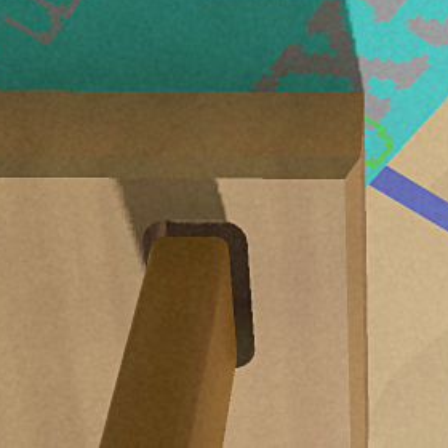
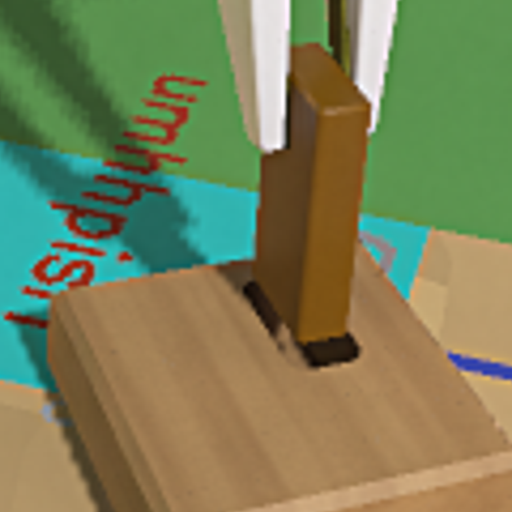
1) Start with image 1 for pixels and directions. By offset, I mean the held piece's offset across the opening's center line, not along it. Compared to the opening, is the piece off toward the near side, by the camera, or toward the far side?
Toward the near side, 1.4 mm.

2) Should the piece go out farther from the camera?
Yes
